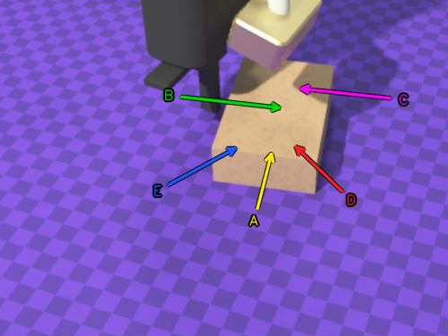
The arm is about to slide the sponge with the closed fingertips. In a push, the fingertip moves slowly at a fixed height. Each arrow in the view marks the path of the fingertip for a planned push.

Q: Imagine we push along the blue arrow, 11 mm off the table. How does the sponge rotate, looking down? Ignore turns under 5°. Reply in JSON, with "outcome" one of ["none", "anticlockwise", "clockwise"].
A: {"outcome": "anticlockwise"}
